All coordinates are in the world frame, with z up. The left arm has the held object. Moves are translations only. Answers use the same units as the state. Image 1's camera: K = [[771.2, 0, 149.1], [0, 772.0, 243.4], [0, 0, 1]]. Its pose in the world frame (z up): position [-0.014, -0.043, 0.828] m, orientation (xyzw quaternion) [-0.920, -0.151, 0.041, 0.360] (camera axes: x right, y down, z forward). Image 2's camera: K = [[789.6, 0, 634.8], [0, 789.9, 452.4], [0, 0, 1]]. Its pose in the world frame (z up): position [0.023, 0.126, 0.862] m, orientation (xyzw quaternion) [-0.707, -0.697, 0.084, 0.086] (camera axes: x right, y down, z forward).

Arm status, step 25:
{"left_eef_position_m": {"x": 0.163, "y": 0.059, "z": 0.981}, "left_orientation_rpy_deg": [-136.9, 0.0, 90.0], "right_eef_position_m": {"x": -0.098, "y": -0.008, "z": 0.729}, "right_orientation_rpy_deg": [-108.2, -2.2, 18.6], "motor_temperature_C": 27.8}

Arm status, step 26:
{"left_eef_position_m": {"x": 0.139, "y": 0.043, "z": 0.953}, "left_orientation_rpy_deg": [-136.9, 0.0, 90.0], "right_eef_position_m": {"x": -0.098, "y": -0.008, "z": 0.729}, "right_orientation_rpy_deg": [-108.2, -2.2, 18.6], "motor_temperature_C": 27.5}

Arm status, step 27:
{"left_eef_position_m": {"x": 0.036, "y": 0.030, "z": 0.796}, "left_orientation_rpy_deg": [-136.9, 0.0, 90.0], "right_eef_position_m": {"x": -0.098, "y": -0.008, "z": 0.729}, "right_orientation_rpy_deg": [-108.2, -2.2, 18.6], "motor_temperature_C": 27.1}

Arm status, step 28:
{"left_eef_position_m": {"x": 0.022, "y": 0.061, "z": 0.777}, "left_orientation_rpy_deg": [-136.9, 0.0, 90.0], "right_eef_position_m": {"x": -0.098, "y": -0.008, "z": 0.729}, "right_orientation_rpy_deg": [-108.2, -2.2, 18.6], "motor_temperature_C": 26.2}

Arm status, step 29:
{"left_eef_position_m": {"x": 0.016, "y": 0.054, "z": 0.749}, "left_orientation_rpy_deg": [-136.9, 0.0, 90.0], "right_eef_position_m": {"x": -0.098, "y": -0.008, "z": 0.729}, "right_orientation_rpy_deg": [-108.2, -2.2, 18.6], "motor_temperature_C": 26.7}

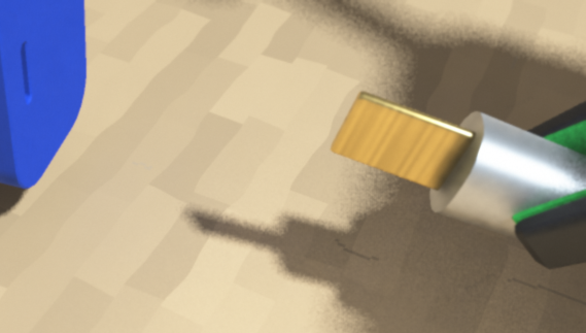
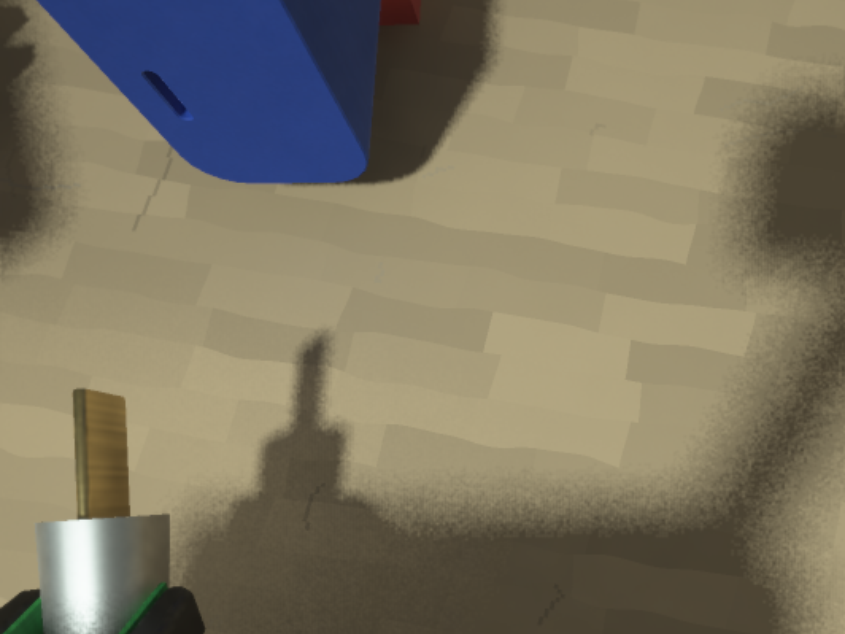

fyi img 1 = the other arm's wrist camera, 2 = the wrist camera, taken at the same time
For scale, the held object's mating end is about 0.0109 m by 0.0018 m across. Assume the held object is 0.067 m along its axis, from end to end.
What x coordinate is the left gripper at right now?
0.016
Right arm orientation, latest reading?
[-108.2, -2.2, 18.6]
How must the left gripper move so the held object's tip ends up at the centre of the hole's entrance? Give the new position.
{"x": -0.035, "y": 0.054, "z": 0.744}
